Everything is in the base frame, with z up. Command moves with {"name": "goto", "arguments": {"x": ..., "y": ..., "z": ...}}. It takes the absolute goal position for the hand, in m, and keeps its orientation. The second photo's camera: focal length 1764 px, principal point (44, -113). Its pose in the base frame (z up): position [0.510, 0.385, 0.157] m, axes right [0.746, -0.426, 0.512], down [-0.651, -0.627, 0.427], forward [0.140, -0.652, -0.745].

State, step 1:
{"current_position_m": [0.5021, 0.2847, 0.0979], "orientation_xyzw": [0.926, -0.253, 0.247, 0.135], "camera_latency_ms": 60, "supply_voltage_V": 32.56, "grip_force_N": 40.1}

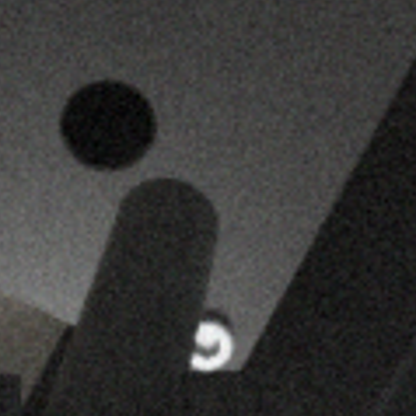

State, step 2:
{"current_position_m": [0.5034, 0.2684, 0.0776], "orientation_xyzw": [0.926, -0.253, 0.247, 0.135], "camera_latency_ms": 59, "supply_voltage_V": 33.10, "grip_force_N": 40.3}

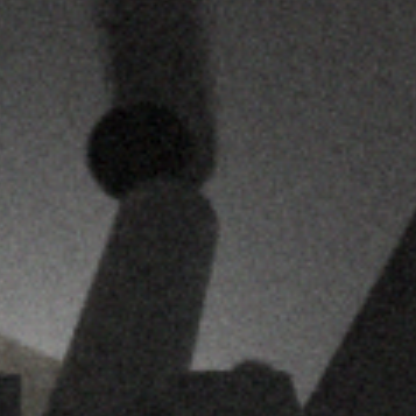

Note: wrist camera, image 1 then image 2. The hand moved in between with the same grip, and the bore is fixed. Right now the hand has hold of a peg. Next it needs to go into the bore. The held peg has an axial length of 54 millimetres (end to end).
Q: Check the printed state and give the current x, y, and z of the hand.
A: [0.5034, 0.2684, 0.0776]
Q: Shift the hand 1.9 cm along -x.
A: {"name": "goto", "arguments": {"x": 0.4844, "y": 0.2684, "z": 0.0776}}
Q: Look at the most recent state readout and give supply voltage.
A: 33.10 V
